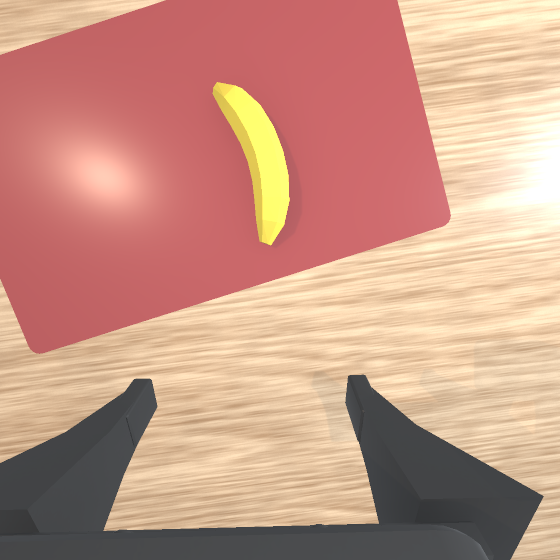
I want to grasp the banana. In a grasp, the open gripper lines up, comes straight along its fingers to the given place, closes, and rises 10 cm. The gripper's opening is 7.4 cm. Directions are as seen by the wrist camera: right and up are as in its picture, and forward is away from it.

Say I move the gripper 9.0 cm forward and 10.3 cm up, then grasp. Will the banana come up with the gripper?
Yes

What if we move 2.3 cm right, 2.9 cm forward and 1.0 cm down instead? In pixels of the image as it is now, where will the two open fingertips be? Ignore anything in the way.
[230, 388] and [377, 385]

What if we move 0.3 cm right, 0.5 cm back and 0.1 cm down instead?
[155, 402] and [356, 398]

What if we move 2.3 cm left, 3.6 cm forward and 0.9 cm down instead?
[144, 379] and [285, 377]

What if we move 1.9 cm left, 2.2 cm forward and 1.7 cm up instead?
[137, 336] and [294, 334]
